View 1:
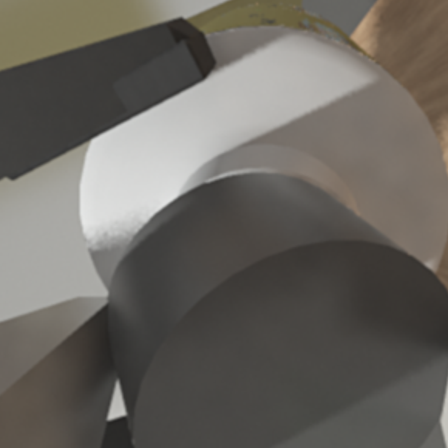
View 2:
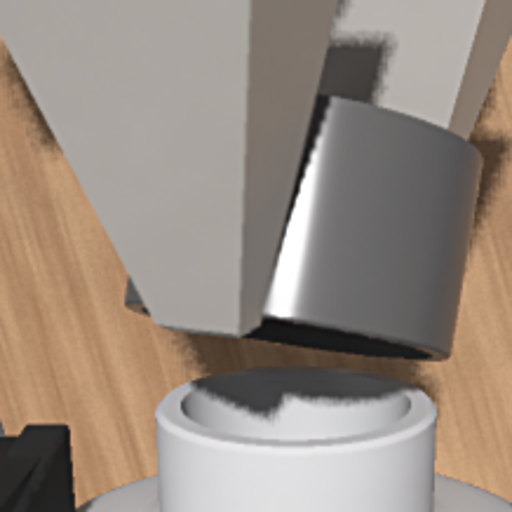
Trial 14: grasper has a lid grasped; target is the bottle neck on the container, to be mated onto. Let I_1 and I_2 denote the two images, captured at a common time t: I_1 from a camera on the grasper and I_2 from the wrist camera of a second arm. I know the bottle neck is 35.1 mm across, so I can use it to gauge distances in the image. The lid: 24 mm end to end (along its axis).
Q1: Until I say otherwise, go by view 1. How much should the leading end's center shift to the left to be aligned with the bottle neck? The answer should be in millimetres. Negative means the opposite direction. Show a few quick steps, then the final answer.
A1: Leading end at [246, 304], bottle neck at [263, 276]
Gap along the axis ≈ 9.2 mm
Pushed straight on, it lands at [249, 276]
Its miss has a component of 13.9 px to the left
Scale that way ≈ 6.28 px/mm
Offset = 13.9 / 6.28 = 2.2 mm
So: -2.2
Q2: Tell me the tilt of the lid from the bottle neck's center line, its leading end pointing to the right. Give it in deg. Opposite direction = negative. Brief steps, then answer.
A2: Leading end at [246, 304]
20 mm back along its center line: [299, 384]
If it were straight, that would be at [238, 390]
The difference has a component of 60.9 px to the right
At about 8.55 px/mm, that's 60.9 / 8.55 = 7.1 mm
Its back end leans asin(7.1 / 20) = 21° that way, so its leading end points to the left
So: -21
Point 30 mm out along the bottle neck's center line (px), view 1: [257, 395]
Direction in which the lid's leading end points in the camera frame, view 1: [-0.36, -0.45, 0.82]
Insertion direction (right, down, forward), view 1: [0.00, -0.47, 0.88]
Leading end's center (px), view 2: [287, 334]
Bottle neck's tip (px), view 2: [295, 402]
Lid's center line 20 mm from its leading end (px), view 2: [313, 170]
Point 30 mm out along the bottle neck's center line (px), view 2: [294, 156]
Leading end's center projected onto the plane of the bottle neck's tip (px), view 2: [287, 406]
